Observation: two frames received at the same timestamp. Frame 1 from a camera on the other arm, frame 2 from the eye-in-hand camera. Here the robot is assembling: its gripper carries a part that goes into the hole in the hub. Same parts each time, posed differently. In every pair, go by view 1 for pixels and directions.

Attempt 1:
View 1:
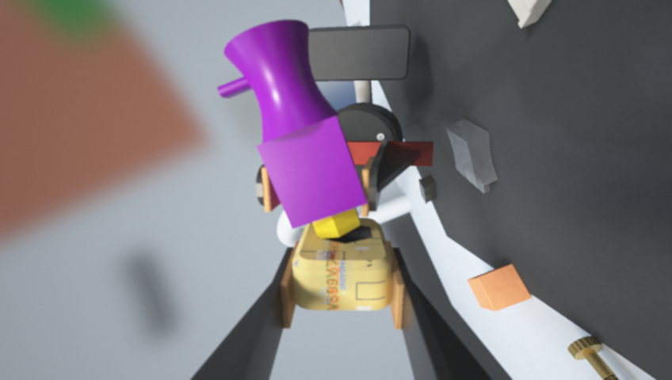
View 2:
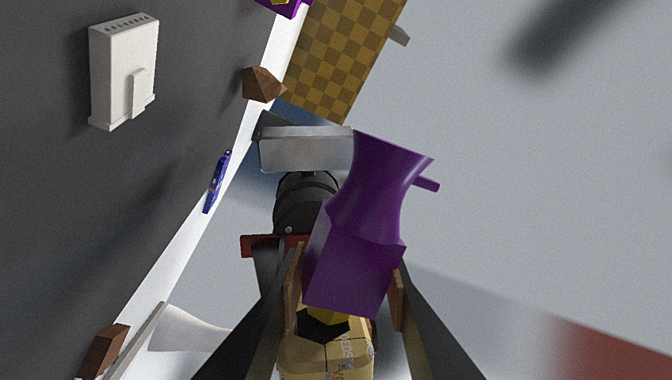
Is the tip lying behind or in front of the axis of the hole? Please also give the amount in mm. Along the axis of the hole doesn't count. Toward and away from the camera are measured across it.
2.7 mm in front
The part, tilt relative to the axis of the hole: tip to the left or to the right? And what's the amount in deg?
20° right
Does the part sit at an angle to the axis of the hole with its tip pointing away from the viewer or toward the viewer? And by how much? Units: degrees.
1° away
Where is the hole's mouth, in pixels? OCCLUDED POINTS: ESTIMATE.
(345, 232)

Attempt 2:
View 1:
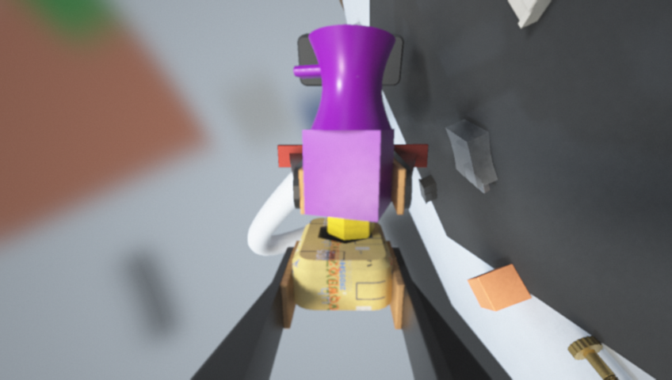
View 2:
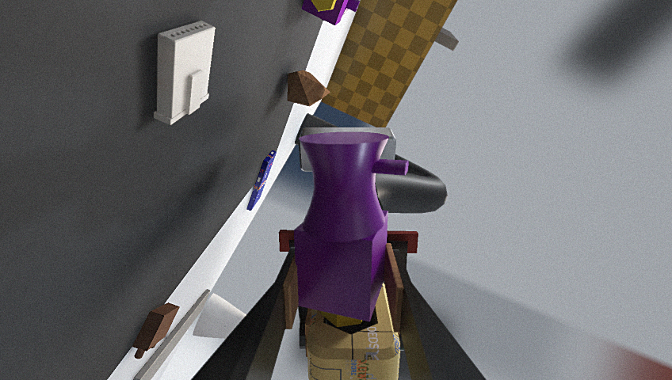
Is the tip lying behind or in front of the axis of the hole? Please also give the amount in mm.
0.0 mm
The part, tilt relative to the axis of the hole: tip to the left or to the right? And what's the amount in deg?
0°
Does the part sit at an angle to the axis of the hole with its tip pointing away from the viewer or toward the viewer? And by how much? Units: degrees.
0°
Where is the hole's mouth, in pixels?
(345, 232)
